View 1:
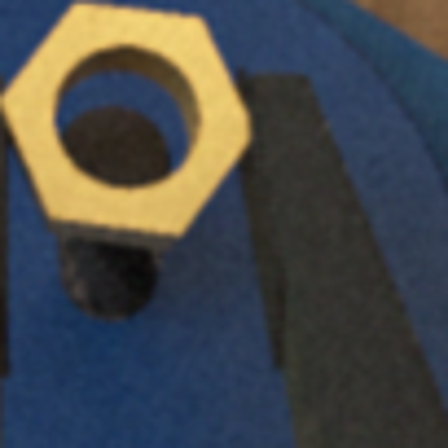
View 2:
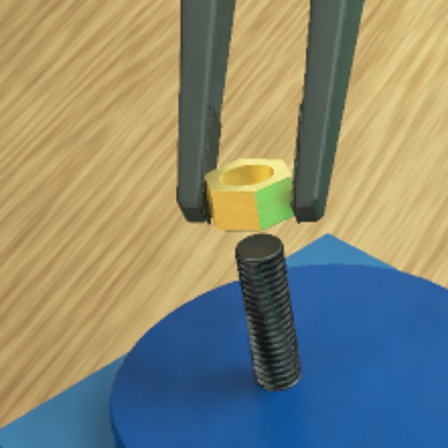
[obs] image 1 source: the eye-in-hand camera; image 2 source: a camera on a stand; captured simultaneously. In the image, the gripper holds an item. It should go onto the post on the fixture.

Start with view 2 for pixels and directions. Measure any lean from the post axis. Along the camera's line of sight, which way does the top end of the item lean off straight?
Away from the camera

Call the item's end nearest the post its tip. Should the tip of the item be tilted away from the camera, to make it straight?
Yes

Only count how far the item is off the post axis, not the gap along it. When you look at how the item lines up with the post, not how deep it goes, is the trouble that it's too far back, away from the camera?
Yes

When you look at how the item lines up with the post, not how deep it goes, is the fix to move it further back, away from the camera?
No

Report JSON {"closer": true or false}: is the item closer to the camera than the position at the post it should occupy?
{"closer": false}
